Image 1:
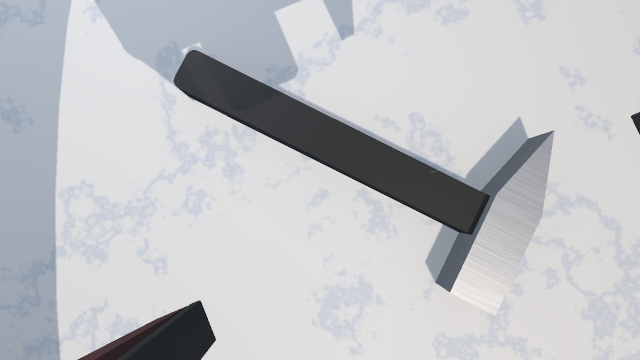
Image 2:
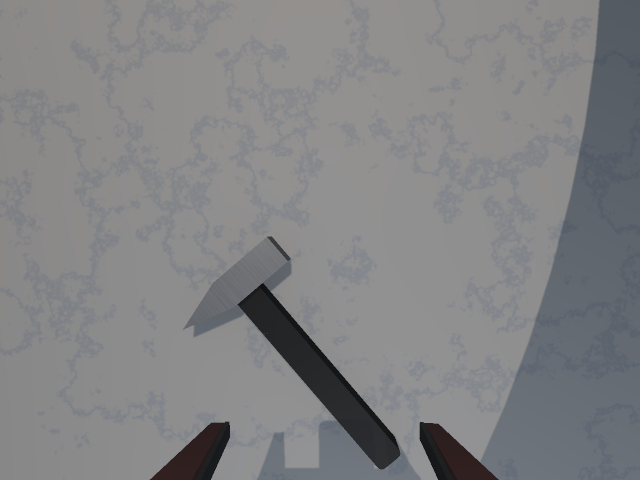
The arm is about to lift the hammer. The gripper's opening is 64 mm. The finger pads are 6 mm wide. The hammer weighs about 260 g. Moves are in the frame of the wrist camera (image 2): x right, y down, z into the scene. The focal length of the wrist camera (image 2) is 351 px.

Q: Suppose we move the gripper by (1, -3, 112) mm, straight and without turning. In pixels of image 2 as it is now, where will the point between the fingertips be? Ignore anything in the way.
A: (324, 333)

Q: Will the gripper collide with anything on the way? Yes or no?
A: No
